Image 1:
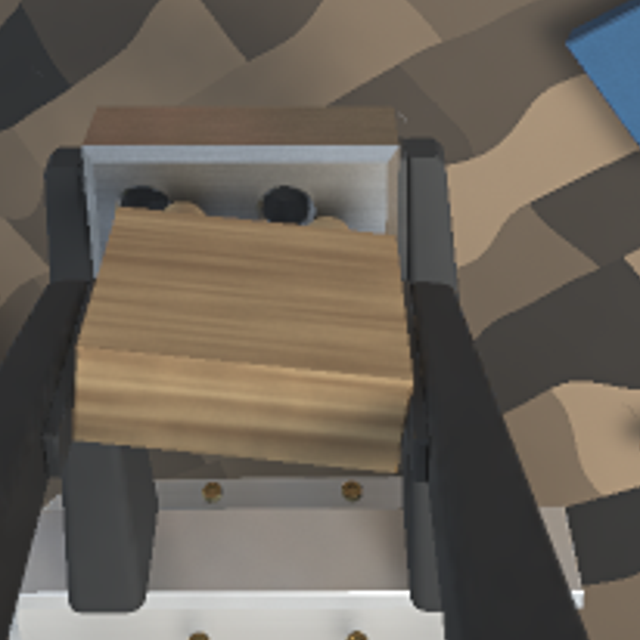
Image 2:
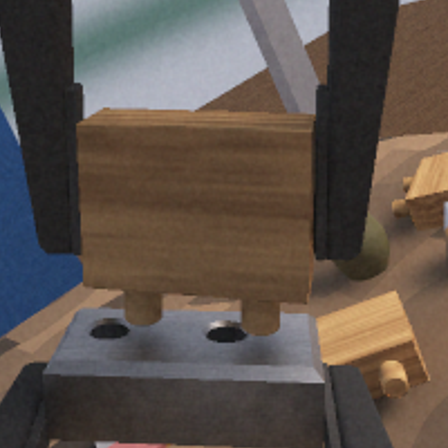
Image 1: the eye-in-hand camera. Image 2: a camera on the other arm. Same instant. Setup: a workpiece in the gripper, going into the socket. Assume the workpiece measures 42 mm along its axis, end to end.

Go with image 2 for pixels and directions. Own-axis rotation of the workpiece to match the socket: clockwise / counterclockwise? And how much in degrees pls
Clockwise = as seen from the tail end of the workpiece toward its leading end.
counterclockwise, 7°
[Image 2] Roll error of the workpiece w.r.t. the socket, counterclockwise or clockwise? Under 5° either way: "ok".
clockwise
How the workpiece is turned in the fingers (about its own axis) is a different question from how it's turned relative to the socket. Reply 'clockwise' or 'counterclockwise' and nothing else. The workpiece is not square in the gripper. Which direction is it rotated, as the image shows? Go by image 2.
clockwise
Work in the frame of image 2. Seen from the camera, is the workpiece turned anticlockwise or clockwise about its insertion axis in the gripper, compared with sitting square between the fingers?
Clockwise
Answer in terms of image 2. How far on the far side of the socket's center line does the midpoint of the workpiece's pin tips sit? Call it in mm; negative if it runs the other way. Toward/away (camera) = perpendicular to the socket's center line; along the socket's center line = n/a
-2
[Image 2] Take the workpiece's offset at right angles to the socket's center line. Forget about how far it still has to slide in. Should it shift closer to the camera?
No
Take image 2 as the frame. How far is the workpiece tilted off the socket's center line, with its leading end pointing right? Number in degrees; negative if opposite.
0
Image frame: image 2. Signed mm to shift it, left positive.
7 mm
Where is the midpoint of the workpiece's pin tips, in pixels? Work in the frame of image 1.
(255, 227)
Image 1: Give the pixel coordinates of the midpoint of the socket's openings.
(214, 210)
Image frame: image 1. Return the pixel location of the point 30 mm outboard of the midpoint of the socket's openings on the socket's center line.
(196, 329)
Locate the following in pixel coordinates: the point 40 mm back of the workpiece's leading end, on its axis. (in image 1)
(240, 401)
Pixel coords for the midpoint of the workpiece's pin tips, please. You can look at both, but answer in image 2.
(201, 323)
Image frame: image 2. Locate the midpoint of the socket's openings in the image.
(167, 329)
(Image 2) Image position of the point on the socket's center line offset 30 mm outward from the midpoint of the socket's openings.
(164, 188)
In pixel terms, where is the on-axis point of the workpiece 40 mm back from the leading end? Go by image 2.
(199, 129)
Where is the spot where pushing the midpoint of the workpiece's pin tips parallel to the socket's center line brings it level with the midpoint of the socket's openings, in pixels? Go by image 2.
(201, 334)
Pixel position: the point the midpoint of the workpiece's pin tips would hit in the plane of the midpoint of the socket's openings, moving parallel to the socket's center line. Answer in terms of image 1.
(256, 219)
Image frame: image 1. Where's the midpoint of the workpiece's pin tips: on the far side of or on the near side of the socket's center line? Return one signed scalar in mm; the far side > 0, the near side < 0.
1
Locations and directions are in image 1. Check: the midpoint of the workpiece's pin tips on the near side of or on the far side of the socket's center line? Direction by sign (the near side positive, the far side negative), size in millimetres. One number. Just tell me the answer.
-1
